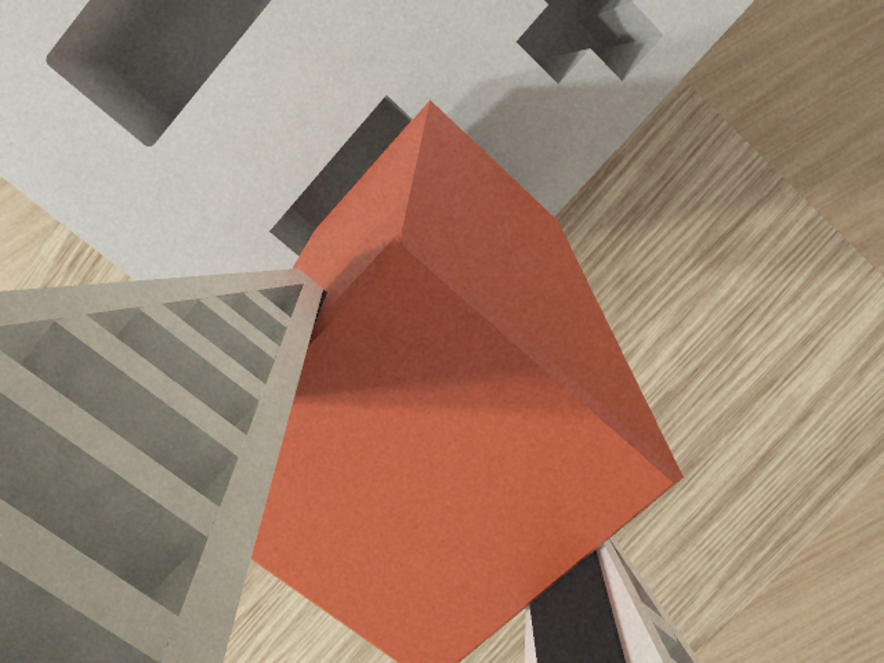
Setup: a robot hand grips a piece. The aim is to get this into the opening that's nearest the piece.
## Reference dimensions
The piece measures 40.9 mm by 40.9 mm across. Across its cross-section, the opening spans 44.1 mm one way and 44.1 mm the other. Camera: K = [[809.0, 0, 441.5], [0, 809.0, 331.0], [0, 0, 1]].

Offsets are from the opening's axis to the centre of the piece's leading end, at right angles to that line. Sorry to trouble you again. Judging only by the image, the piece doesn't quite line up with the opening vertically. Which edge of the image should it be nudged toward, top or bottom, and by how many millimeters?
Bottom, 1.3 mm
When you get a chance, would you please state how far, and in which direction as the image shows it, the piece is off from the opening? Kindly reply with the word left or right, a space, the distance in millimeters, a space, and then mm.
right 9.6 mm
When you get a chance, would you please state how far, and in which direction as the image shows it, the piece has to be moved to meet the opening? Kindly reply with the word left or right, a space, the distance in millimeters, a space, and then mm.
left 9.6 mm
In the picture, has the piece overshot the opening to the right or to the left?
It has overshot to the right.
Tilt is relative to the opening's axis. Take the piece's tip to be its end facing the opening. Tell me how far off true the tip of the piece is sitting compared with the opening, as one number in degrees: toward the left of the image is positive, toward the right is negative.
-6°
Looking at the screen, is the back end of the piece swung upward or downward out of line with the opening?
downward
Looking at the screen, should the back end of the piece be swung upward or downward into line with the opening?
upward
